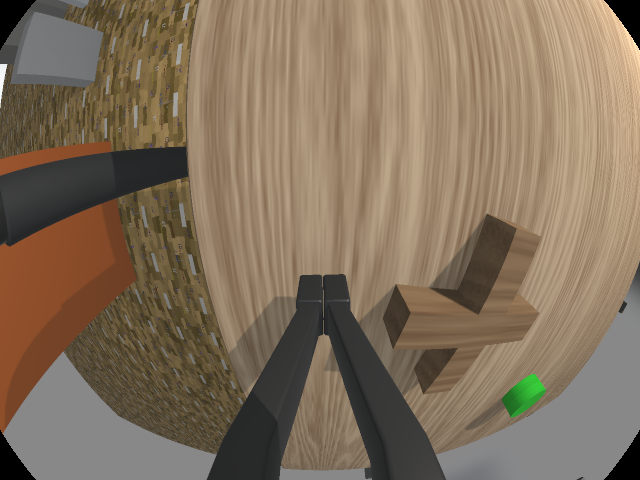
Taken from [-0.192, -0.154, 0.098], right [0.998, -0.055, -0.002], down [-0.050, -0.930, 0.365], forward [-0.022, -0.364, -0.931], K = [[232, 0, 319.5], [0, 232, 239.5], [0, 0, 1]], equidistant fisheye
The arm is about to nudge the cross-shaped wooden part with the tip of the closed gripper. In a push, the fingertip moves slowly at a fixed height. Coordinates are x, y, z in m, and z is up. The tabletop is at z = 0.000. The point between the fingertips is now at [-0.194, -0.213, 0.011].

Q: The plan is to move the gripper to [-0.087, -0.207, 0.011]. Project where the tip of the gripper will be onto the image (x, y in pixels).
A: [512, 261]

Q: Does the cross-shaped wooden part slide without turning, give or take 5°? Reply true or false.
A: false
